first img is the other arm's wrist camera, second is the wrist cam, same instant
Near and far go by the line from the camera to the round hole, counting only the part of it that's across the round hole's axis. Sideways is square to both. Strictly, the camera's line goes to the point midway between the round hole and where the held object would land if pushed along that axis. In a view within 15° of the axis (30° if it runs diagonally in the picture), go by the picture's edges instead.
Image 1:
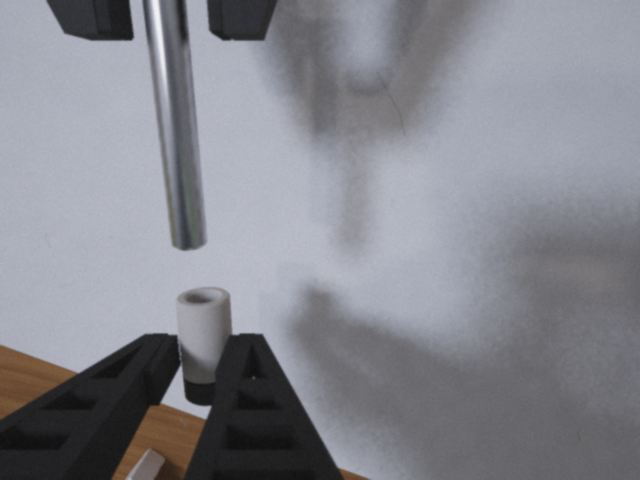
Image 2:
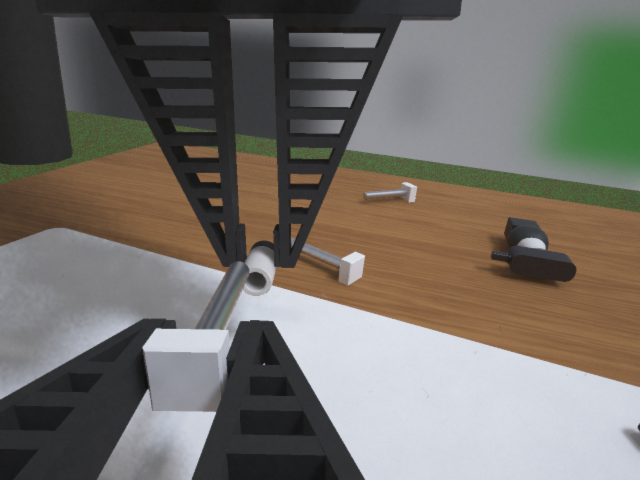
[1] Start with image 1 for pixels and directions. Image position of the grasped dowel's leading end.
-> (190, 246)

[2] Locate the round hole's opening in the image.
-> (203, 295)

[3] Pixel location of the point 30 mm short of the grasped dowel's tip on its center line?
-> (171, 66)

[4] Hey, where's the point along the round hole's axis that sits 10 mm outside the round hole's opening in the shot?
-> (199, 251)

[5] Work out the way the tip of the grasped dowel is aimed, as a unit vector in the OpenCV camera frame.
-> [0.00, 0.95, 0.31]

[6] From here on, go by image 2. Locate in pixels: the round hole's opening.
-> (255, 282)

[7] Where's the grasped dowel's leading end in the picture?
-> (239, 270)

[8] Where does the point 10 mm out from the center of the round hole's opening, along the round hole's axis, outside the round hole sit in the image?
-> (250, 296)

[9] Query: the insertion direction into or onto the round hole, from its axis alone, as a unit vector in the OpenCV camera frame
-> [0.02, -0.38, 0.92]

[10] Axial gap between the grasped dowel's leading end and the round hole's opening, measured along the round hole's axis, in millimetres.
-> 14.6 mm

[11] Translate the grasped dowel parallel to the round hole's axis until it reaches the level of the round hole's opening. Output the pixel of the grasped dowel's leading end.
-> (247, 250)

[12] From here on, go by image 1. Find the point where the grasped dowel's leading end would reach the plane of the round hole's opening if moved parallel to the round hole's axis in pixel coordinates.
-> (196, 320)

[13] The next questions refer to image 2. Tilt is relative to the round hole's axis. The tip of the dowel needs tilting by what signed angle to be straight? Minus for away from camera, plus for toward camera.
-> +3°

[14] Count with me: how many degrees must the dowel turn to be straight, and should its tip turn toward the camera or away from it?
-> 3 degrees, toward the camera.

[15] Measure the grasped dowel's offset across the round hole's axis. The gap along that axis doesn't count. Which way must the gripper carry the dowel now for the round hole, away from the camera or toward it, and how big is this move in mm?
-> Away from the camera, 10.2 mm.

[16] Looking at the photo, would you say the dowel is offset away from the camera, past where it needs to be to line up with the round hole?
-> No

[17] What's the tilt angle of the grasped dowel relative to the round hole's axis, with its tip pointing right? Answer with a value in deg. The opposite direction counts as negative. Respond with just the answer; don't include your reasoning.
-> 1

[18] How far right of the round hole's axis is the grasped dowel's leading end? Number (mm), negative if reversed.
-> -6.0

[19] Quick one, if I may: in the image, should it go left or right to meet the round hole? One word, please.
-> right

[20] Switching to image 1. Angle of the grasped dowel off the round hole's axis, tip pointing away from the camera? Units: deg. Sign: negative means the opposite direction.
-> 3

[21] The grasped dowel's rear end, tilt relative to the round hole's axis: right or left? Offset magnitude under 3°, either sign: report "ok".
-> ok

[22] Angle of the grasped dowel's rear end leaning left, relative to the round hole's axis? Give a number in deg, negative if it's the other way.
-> 1
